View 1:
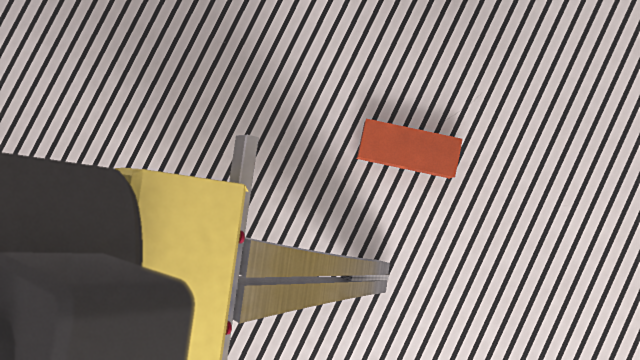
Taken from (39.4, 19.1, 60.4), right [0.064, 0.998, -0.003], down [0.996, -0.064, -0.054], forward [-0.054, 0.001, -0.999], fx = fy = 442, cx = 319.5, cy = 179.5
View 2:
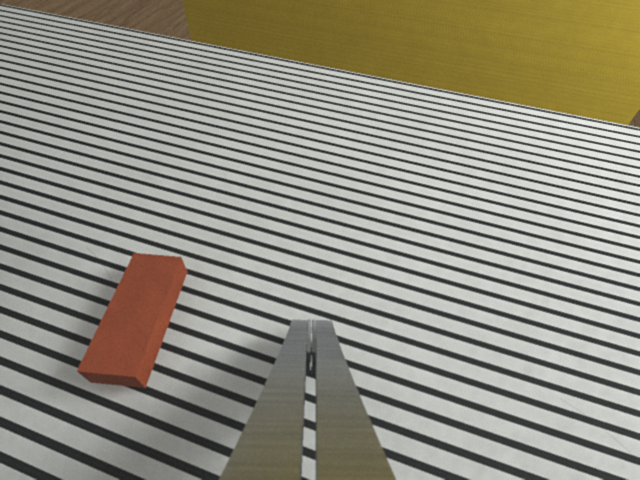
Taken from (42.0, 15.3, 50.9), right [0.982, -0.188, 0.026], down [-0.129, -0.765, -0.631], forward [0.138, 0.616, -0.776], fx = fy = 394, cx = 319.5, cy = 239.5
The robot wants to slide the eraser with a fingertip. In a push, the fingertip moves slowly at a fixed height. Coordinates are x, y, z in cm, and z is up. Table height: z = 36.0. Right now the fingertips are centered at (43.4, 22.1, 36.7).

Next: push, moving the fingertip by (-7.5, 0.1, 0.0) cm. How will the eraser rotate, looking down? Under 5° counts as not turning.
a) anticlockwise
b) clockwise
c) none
b

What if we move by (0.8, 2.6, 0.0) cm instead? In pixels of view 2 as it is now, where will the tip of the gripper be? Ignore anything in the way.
(318, 272)

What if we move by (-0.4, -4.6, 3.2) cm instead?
(328, 437)
